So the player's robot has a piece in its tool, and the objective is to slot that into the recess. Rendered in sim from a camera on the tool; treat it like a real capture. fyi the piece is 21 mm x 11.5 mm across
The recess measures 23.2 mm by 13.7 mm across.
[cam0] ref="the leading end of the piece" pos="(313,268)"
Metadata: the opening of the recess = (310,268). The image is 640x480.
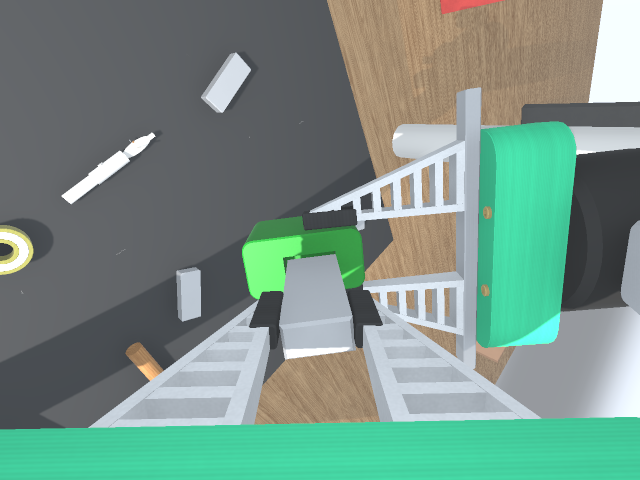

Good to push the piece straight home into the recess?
No. Shift the piece 1.0 mm left. Then slide it straight in.
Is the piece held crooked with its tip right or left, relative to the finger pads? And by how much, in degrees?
2 degrees left
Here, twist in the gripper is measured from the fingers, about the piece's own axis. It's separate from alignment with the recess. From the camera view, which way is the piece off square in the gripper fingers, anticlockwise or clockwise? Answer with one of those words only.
anticlockwise
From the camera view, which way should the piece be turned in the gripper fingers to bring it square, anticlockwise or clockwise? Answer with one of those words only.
clockwise
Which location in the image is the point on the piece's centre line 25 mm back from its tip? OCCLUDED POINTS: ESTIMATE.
(314,293)
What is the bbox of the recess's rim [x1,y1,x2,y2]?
[282, 250, 338, 285]
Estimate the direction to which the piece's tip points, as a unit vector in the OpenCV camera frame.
[-0.05, -0.29, 0.96]
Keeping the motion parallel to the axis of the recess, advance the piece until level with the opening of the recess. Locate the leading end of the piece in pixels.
(313,268)
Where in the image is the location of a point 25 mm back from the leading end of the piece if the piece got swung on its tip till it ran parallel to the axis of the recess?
(315,293)
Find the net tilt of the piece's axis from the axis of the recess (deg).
0
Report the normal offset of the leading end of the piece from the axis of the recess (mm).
1.0
